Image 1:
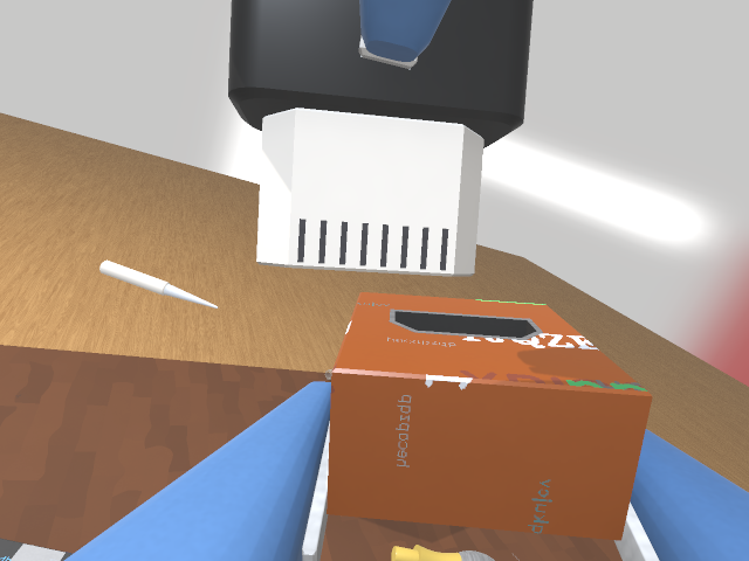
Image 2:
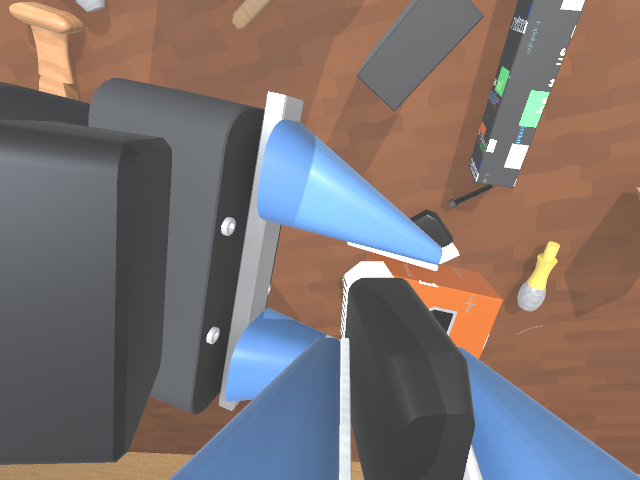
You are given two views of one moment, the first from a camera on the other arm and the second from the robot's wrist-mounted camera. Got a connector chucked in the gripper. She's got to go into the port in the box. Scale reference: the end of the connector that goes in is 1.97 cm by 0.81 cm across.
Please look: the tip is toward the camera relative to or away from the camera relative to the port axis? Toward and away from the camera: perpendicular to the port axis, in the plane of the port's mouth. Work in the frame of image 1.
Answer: Toward
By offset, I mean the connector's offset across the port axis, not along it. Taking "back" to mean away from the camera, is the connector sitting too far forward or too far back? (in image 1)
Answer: too far forward
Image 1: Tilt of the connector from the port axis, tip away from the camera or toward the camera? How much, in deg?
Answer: Toward, 9°
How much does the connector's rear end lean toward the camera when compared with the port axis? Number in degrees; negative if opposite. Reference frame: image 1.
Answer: -9
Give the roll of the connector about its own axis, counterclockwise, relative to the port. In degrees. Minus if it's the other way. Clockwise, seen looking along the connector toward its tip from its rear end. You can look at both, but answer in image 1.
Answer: 10
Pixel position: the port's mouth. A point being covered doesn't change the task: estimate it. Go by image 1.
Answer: [464, 324]
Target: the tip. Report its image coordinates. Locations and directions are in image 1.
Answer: [367, 270]
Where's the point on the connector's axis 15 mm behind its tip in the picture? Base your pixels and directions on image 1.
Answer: [377, 103]
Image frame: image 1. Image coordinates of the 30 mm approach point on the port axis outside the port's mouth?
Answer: [488, 101]
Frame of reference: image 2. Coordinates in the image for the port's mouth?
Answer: [425, 343]
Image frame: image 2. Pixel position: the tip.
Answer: [360, 302]
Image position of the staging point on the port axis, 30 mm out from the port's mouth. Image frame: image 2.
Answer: [460, 435]
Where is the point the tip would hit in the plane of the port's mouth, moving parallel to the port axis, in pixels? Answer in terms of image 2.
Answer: [358, 281]
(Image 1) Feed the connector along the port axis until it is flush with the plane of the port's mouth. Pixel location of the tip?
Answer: [361, 384]
